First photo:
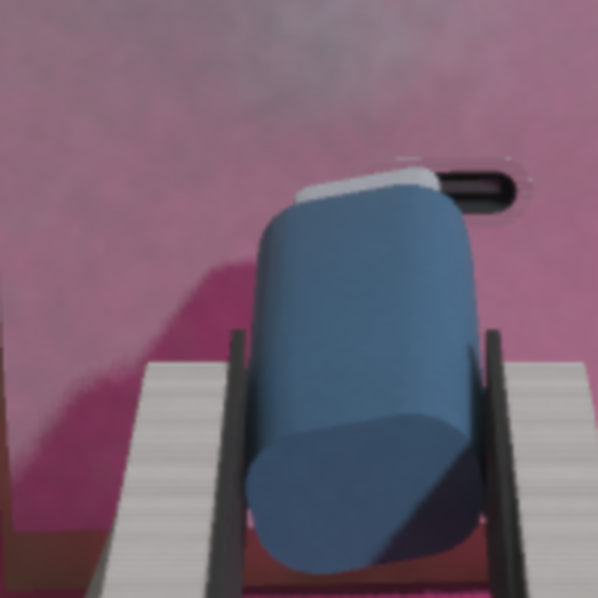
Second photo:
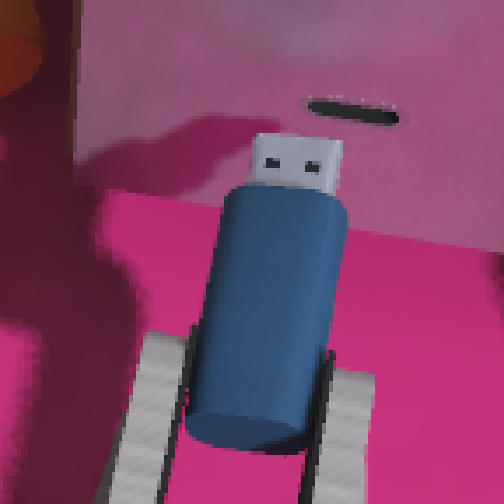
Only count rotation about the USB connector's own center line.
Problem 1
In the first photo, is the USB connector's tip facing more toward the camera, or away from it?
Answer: away
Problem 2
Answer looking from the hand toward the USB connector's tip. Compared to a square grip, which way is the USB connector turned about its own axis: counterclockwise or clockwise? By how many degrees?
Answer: counterclockwise, 11 degrees
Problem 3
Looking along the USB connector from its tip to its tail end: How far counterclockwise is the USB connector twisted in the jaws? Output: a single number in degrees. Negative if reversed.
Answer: -11
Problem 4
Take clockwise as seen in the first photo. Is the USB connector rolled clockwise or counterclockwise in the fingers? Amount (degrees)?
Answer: counterclockwise, 11 degrees
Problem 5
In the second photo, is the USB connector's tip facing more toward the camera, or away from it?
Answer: away
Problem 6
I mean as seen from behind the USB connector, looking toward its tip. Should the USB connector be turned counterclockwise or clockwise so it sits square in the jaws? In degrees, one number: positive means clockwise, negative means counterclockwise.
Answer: +11
